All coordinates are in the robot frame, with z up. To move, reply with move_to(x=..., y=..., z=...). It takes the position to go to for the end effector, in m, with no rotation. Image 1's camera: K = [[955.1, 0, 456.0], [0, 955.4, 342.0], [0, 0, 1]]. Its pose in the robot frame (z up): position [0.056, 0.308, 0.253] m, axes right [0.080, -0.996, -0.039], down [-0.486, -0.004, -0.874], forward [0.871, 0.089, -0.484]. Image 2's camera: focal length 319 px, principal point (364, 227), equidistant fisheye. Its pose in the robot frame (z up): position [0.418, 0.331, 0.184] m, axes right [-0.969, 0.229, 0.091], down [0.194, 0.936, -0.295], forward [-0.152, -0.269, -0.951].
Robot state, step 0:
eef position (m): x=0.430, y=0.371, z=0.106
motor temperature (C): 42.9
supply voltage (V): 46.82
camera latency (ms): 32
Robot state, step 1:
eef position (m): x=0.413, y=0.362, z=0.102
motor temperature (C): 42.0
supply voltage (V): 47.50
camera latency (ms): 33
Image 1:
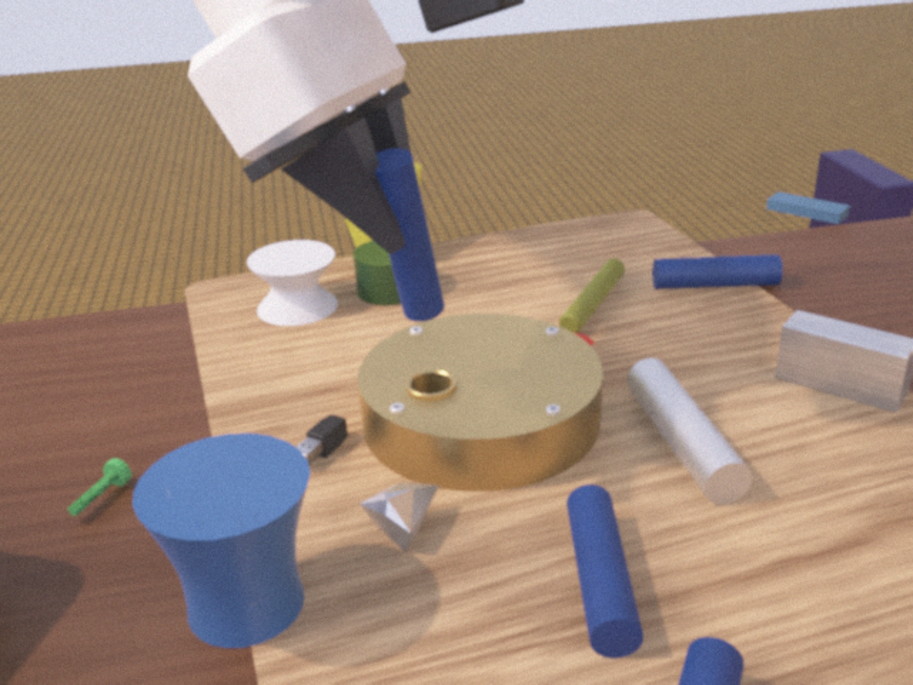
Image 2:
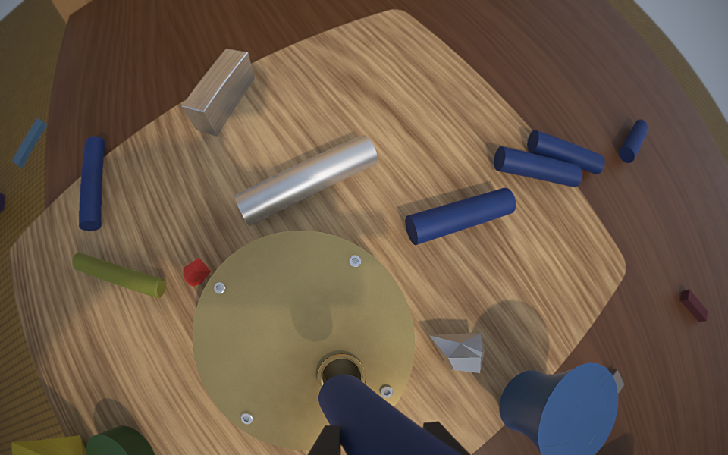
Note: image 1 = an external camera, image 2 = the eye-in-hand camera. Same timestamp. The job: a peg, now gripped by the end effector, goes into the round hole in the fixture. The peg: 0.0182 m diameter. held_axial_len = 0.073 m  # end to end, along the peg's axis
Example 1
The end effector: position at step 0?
x=0.430, y=0.371, z=0.106
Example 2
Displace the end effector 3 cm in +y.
move_to(x=0.413, y=0.392, z=0.102)
